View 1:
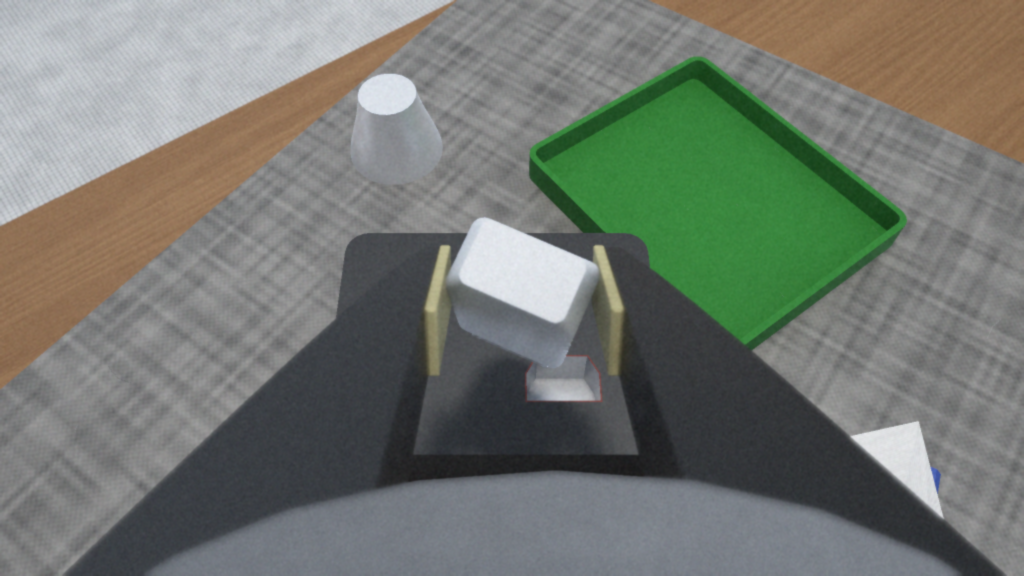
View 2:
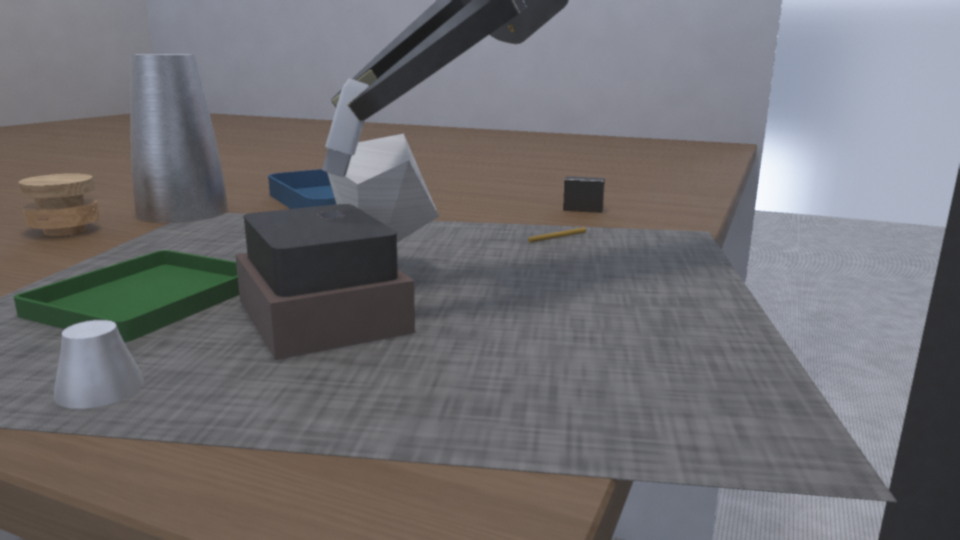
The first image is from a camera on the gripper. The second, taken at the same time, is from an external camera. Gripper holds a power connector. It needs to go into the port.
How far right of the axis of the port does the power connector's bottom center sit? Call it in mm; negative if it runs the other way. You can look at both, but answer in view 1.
-11.5

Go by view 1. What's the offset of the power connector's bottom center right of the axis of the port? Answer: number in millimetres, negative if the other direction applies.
-11.5

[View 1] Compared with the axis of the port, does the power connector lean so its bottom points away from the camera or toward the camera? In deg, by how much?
19.9° away

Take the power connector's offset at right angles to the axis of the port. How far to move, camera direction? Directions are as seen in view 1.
1.4 mm away from the camera.

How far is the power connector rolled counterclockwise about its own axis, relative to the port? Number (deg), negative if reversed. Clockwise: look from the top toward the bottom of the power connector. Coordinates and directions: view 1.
-24.0

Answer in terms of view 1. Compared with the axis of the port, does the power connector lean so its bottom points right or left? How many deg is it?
1.4° left

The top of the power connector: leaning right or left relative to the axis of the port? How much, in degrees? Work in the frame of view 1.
1.4° right
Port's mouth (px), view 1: (562, 378)
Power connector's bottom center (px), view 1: (520, 327)
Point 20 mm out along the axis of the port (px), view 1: (567, 341)
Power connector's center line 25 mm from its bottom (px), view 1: (521, 306)
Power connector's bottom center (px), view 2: (333, 173)
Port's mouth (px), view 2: (330, 214)
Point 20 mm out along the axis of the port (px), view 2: (328, 182)
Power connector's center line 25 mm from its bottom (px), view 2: (345, 132)
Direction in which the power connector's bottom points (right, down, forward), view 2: [-0.31, 0.94, 0.14]
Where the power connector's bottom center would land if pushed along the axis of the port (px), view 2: (336, 218)
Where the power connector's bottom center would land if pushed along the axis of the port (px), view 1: (519, 379)
